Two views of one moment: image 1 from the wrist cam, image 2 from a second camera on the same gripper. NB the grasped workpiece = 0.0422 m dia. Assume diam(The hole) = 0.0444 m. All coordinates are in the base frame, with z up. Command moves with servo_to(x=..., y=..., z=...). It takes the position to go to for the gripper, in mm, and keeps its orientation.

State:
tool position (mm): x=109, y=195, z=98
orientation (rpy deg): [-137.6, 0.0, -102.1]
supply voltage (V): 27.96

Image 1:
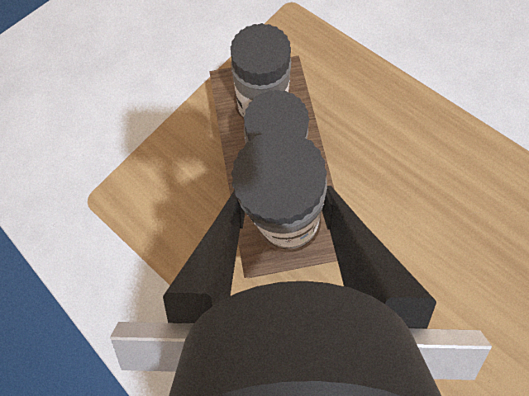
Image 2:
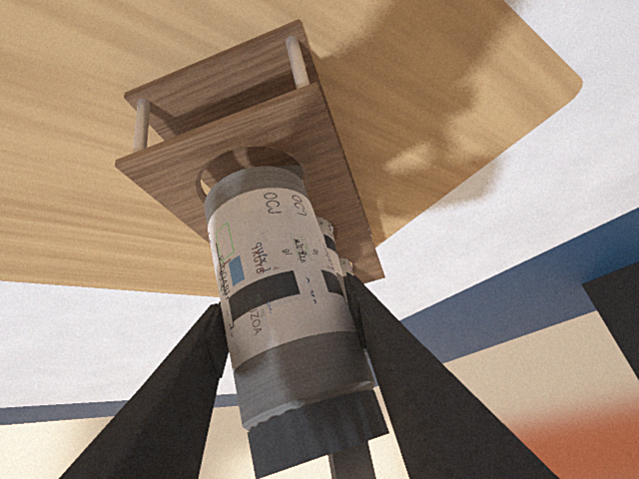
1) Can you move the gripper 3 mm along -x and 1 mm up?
servo_to(x=106, y=195, z=99)
